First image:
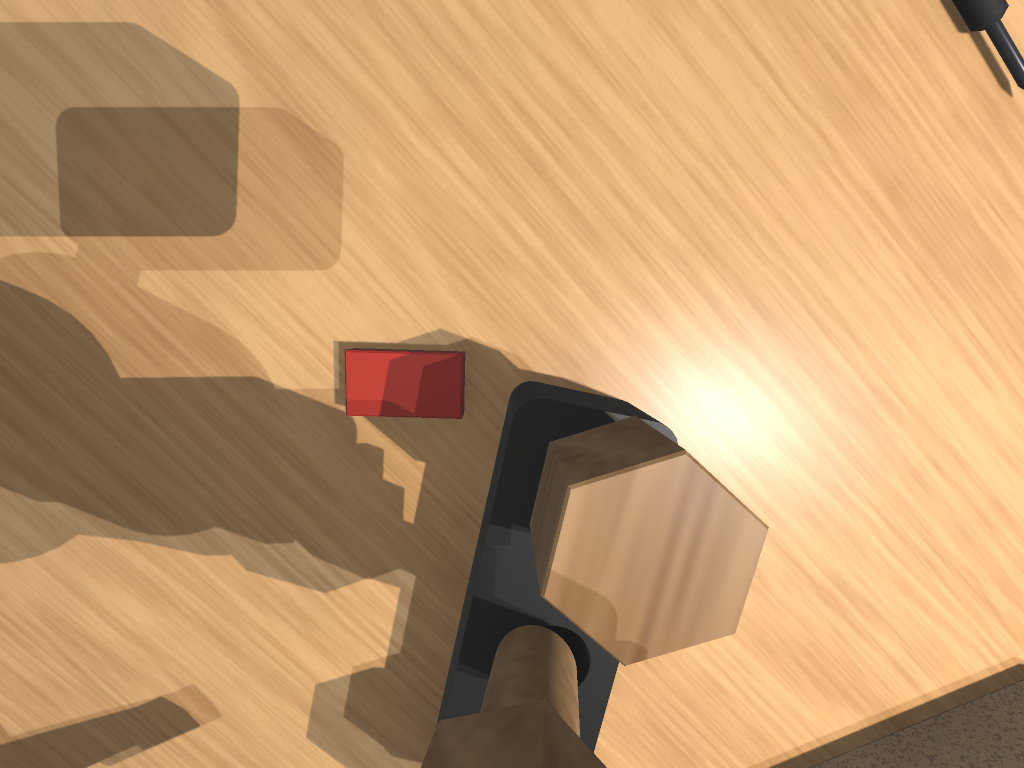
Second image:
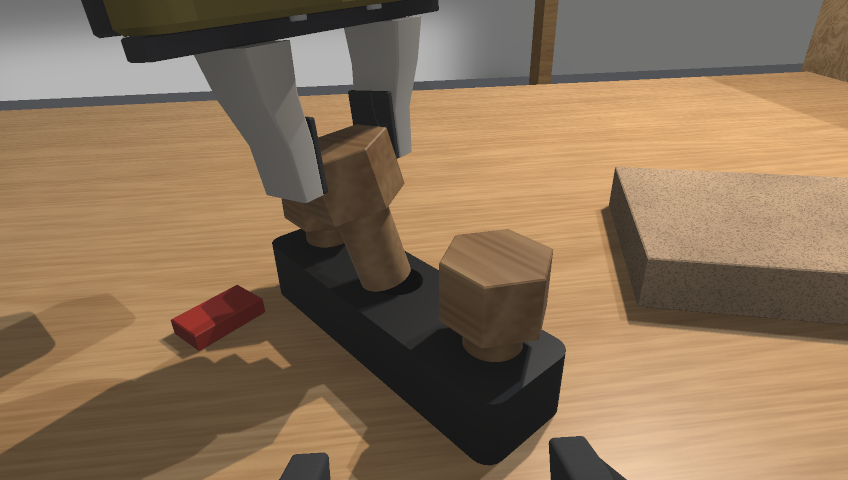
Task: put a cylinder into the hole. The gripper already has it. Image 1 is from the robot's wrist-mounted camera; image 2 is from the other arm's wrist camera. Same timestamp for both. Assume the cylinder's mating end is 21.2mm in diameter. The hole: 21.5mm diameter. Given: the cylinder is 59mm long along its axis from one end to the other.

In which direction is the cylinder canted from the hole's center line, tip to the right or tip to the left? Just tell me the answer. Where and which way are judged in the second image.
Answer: right
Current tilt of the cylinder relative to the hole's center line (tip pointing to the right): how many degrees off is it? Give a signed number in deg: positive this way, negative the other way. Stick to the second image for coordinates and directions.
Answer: 15
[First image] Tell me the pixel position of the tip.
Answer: (535, 668)
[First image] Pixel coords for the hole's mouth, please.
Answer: (550, 661)
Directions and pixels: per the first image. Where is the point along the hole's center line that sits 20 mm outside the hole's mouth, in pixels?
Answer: (563, 742)
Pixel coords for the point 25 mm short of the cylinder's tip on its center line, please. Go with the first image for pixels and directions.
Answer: (525, 756)
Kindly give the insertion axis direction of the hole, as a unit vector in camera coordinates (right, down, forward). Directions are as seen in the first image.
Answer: [-0.01, -0.12, 0.99]
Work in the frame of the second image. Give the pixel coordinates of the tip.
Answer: (385, 275)
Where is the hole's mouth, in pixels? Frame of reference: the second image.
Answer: (397, 280)
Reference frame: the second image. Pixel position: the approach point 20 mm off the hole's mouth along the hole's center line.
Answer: (395, 239)
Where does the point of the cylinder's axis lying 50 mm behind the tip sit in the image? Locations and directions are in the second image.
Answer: (343, 166)
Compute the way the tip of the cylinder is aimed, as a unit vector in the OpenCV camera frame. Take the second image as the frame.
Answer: [0.27, 0.83, 0.48]
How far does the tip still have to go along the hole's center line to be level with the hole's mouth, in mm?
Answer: 4.2 mm
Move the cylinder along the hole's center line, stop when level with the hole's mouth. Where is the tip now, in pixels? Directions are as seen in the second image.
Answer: (386, 283)
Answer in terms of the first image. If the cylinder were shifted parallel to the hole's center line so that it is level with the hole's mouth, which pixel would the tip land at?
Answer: (533, 654)
